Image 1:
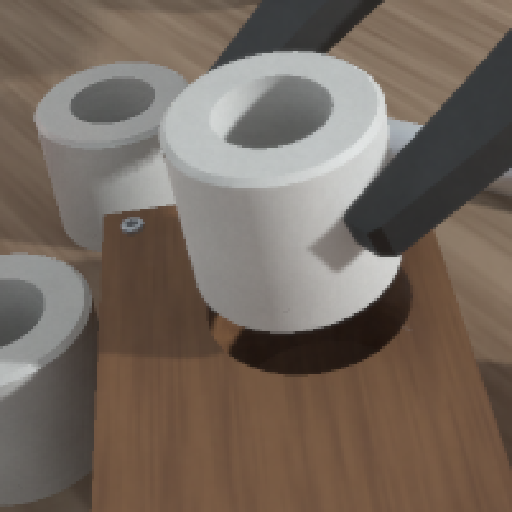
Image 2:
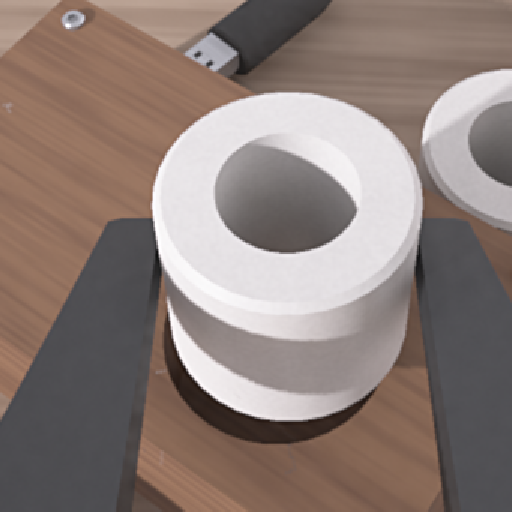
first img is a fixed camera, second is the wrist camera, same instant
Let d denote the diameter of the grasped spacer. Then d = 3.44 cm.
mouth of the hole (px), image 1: (310, 300)
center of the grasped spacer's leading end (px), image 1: (298, 256)
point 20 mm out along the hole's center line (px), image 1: (298, 207)
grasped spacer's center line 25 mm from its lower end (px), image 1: (276, 136)
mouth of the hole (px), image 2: (276, 333)
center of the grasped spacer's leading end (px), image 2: (289, 309)
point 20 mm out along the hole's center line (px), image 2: (274, 270)
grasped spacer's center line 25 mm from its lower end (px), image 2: (287, 212)
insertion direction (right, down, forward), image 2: [0.00, 0.61, 0.79]
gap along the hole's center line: 9 mm
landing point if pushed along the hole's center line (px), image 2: (289, 334)
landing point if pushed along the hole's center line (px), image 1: (303, 294)

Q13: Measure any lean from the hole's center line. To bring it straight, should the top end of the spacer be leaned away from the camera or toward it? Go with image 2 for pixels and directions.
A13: Lean it 3 degrees toward the camera.

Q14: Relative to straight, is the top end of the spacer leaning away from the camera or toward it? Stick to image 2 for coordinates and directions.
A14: It leans 3 degrees away from the camera.

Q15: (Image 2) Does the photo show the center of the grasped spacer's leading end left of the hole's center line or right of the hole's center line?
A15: right

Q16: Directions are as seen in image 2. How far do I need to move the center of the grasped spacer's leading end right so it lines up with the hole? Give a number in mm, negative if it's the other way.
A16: -2

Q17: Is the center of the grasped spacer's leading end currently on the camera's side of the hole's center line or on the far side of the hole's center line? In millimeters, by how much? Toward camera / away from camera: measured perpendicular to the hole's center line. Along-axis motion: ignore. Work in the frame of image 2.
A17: 0 mm

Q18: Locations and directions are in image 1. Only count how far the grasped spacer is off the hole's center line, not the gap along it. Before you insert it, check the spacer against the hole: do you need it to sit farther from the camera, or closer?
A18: Closer

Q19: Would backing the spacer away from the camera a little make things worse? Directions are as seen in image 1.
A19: Yes
